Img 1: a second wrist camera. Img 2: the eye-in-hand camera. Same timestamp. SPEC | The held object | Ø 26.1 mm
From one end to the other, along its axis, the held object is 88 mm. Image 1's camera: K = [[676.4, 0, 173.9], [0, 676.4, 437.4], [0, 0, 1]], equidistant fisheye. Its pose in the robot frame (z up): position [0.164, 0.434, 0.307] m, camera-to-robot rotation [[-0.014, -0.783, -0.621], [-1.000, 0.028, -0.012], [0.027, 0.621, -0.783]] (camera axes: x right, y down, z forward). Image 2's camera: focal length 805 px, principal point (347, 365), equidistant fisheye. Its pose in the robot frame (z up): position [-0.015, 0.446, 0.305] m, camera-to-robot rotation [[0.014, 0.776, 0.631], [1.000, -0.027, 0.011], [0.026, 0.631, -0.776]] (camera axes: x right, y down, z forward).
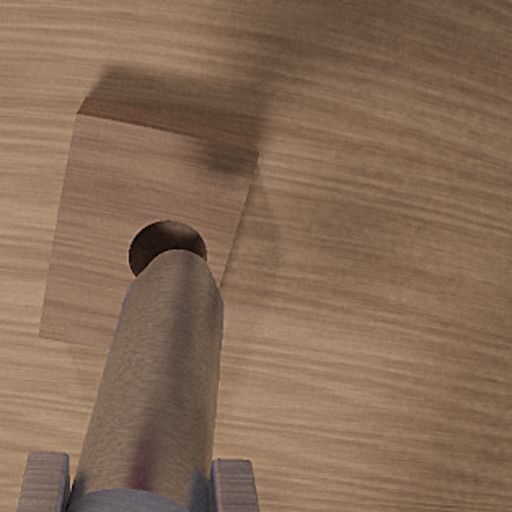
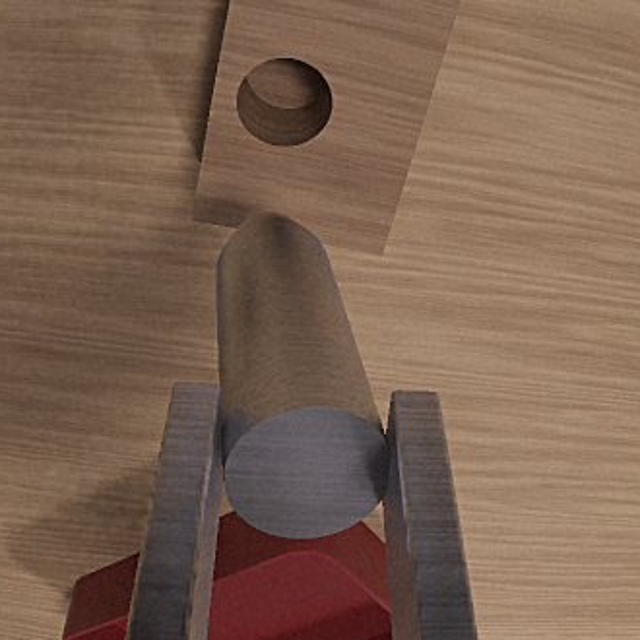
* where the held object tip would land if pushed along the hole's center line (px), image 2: (278, 155)
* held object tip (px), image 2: (268, 245)

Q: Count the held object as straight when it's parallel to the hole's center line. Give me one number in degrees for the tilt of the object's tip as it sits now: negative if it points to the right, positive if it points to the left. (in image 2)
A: +6.3°

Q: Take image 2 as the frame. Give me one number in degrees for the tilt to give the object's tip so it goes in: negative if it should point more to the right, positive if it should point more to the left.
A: -6.3°
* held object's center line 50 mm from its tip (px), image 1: (157, 396)

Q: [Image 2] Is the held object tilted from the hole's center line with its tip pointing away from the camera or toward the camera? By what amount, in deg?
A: away, 7.9°

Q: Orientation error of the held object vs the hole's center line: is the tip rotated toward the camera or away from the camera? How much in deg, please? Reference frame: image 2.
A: away, 7.9°
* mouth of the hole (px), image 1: (167, 257)
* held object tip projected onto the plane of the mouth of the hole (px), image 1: (174, 212)
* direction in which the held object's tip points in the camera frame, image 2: [-0.15, -0.53, 0.84]
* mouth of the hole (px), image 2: (284, 103)
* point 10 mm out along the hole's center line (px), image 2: (282, 115)
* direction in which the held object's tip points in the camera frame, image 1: [0.10, -0.71, 0.70]

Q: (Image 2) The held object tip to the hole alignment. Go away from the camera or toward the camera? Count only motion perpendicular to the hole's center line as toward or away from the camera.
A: toward
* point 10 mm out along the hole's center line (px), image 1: (168, 268)
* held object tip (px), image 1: (179, 277)
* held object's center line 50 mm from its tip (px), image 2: (286, 350)

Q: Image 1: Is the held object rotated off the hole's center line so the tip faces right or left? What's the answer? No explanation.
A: right

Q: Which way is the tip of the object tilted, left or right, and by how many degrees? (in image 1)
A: Right, 7.7 degrees
